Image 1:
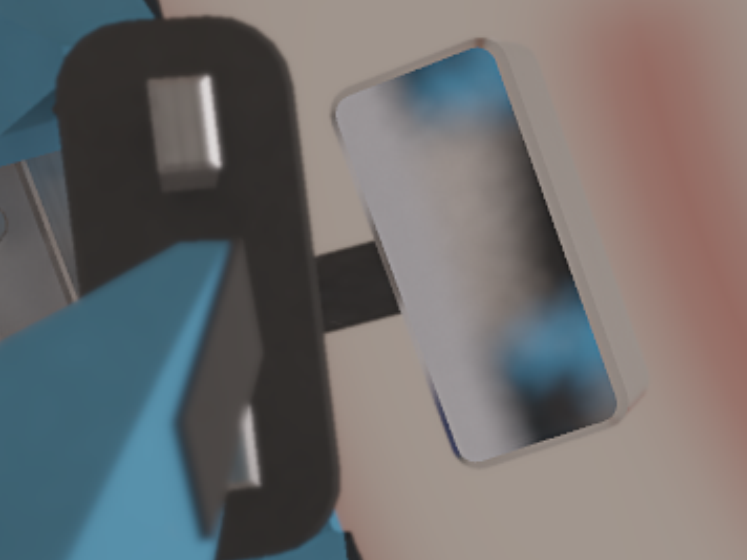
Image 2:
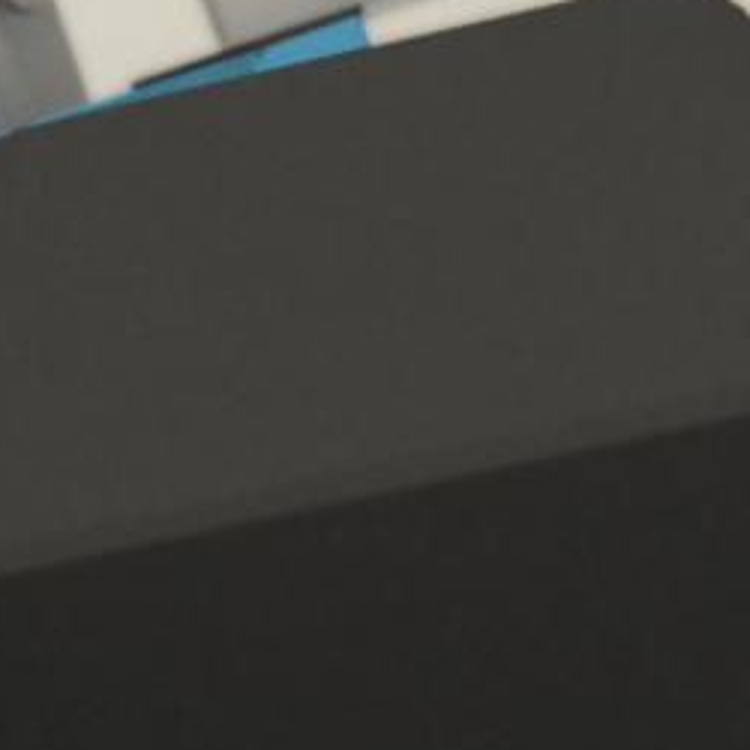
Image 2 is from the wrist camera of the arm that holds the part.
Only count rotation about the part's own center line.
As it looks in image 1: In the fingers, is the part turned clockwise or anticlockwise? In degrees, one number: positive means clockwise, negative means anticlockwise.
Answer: 13
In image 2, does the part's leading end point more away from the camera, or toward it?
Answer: away
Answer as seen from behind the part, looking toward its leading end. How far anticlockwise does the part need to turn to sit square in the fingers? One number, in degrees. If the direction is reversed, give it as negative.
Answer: -13
